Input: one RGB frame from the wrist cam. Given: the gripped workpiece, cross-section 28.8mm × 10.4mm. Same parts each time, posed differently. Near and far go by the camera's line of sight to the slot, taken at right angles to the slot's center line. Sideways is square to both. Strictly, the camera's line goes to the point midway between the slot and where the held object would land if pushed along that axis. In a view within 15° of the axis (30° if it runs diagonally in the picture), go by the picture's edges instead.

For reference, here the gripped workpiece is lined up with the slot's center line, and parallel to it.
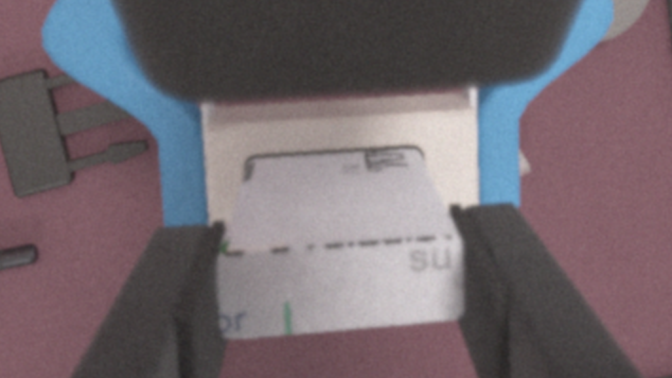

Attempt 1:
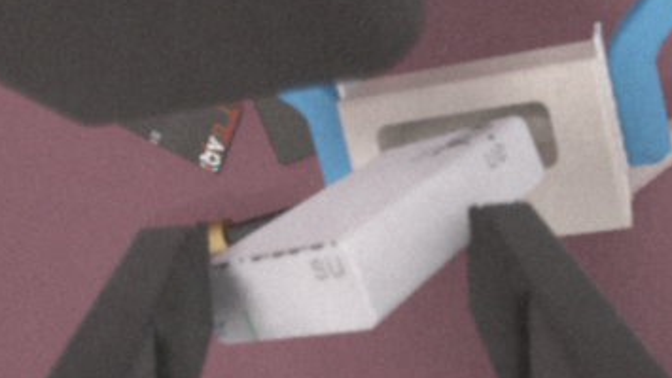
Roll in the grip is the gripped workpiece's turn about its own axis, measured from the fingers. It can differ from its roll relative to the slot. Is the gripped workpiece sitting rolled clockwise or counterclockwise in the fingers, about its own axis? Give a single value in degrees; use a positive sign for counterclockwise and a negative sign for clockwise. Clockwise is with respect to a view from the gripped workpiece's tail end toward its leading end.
25
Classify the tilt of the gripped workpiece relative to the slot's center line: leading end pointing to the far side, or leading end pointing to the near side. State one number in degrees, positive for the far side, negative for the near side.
-14
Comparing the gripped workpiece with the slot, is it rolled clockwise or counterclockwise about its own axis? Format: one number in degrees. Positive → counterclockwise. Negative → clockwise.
11
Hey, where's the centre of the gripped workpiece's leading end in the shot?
(460, 163)
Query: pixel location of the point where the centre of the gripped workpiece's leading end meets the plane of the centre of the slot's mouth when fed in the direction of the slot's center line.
(468, 148)
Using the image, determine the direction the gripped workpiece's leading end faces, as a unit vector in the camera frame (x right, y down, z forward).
[0.56, -0.21, 0.80]

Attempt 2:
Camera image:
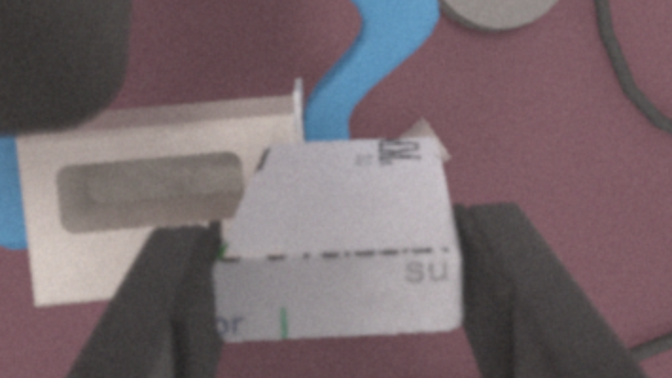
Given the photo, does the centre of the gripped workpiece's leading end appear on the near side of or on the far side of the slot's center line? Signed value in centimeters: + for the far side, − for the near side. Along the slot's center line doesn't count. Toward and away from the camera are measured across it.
-1.43
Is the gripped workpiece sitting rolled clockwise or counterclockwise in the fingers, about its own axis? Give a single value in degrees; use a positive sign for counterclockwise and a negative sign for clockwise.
0
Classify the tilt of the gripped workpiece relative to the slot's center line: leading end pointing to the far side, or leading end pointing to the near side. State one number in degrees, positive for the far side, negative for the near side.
-3
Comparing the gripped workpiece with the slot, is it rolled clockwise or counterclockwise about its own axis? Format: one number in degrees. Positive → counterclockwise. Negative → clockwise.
-2
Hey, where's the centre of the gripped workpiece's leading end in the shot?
(351, 170)
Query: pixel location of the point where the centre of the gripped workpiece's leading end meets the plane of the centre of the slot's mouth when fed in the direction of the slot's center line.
(351, 167)
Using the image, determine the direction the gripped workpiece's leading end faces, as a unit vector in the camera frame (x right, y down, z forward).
[-0.03, -0.14, 0.99]

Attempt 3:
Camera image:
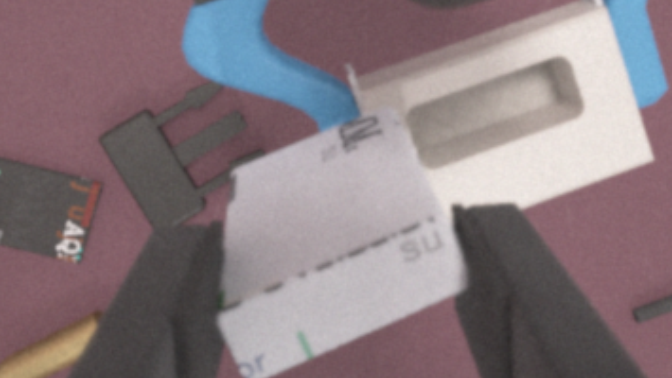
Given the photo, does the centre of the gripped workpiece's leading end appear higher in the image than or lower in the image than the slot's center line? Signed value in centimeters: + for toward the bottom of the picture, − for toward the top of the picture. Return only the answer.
0.74
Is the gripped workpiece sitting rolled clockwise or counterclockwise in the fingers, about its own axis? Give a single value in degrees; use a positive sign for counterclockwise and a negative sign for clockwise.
19
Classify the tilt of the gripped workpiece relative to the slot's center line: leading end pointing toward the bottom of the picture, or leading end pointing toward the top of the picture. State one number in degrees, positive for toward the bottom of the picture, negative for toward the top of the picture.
-7
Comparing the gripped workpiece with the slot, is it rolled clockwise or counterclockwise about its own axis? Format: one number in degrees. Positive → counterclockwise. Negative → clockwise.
3
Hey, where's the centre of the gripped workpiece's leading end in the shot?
(322, 164)
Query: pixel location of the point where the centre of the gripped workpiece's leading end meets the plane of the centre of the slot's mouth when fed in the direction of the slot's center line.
(322, 159)
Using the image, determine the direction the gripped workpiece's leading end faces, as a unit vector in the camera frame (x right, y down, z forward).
[-0.17, -0.18, 0.97]

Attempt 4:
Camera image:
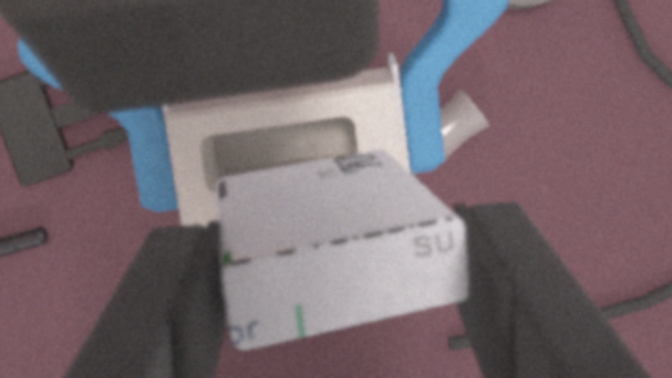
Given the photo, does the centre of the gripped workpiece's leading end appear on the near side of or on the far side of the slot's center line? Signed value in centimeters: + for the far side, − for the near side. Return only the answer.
-0.15
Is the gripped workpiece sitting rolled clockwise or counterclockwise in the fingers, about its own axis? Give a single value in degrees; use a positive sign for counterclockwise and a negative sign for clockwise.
5
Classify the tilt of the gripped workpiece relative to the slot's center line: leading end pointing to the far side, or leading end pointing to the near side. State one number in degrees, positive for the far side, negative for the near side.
5
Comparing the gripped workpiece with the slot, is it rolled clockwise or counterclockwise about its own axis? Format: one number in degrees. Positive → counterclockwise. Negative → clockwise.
0
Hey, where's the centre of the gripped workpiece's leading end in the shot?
(307, 193)
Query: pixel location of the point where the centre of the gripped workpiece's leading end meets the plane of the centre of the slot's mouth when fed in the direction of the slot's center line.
(308, 149)
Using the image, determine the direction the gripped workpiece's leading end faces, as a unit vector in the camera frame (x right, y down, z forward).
[-0.24, -0.02, 0.97]
